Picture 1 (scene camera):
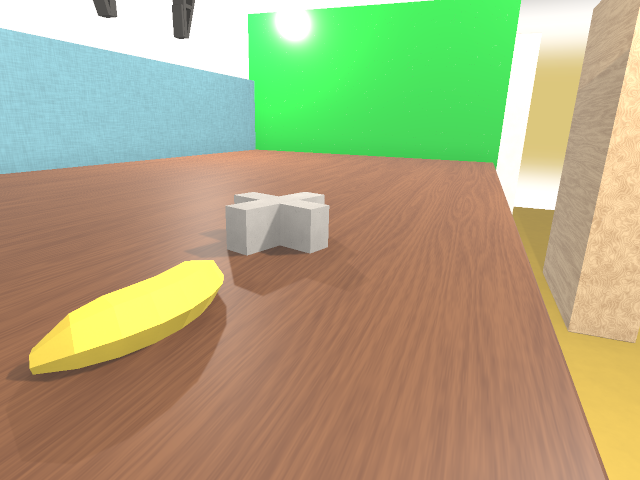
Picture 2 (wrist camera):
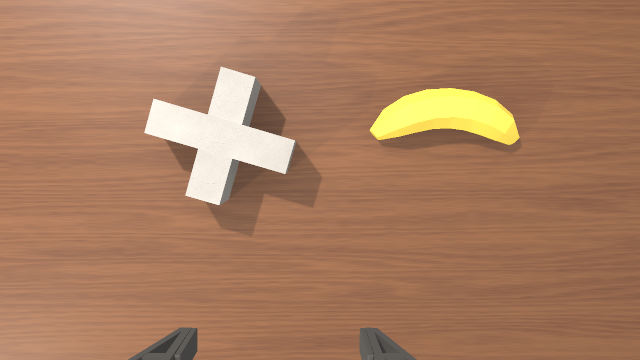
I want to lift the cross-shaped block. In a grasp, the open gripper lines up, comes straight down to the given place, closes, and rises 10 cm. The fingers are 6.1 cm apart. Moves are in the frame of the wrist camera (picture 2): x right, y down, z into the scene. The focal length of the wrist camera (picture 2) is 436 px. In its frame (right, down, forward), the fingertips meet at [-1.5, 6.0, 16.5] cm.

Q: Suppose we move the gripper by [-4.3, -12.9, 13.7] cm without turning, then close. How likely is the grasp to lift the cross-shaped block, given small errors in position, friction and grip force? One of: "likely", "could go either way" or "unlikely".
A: likely

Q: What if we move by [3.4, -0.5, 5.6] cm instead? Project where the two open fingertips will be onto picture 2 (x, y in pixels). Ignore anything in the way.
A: [295, 288] and [415, 289]

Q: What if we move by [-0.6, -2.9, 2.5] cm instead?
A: [200, 251] and [341, 252]

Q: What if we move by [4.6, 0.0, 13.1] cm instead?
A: [320, 268] and [410, 269]
